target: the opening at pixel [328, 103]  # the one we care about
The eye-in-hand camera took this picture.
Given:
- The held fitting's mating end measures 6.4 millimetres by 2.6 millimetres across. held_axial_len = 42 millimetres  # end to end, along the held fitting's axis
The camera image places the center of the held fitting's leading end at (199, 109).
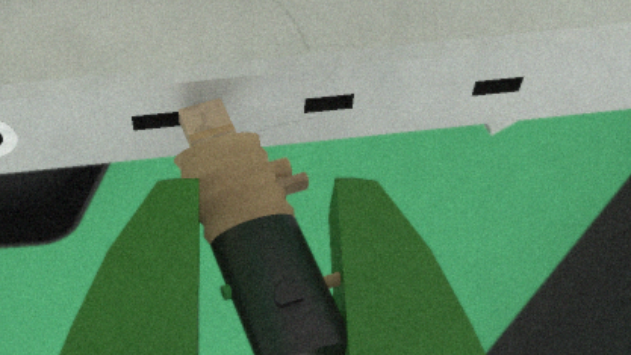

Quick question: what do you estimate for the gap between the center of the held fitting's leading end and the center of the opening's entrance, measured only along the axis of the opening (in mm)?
0.9 mm
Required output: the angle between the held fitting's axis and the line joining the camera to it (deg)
51.7°
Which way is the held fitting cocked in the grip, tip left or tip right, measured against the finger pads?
left
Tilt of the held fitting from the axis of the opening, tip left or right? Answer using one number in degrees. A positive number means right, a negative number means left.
-12.9
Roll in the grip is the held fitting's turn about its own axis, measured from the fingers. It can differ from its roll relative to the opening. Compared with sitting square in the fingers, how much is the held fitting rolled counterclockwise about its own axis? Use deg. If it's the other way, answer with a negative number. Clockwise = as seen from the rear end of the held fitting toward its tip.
0.7
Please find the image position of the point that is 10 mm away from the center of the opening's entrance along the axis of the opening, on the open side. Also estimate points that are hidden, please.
(341, 158)
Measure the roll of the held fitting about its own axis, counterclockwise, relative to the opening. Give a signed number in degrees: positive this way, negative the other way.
-1.1
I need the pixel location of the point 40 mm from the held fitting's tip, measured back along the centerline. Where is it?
(303, 346)
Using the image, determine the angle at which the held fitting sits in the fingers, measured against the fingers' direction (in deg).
20.2°
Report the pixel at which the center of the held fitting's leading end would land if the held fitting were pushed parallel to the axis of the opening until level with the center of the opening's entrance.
(199, 104)
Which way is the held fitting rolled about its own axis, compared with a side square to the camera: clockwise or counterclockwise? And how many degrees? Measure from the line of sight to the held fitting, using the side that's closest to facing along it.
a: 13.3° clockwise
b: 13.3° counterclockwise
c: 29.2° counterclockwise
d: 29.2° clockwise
a
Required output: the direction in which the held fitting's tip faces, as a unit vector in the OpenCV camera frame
[-0.33, -0.74, 0.59]
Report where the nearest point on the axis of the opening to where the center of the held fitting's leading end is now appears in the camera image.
(329, 108)
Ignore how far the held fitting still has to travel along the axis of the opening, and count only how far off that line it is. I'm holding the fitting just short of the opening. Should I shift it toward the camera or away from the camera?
I should shift it away from the camera.
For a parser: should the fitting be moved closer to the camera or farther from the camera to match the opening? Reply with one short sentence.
It should be moved farther from the camera.
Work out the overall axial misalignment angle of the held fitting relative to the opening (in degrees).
12.9°
